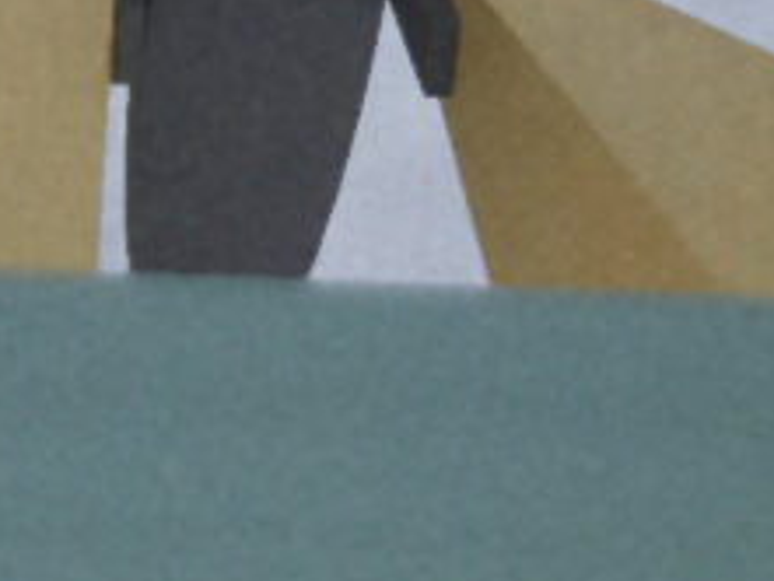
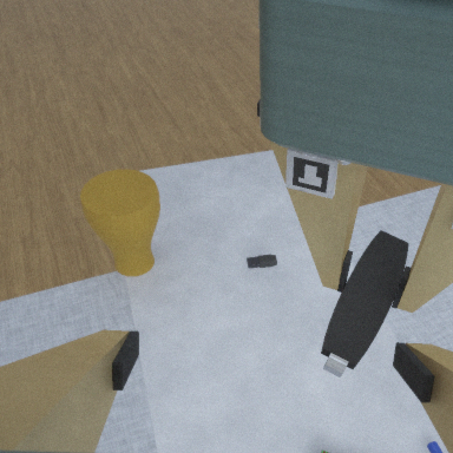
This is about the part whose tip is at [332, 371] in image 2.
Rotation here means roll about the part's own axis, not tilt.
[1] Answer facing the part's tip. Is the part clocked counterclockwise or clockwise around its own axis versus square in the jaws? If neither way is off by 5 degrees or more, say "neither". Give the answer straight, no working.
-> clockwise

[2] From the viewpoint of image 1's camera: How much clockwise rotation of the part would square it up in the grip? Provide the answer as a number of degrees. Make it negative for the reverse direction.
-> 10

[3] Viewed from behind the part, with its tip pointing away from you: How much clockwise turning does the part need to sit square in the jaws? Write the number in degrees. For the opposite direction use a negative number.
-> 10

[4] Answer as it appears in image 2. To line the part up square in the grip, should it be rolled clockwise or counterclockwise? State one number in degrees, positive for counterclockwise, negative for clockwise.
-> 10
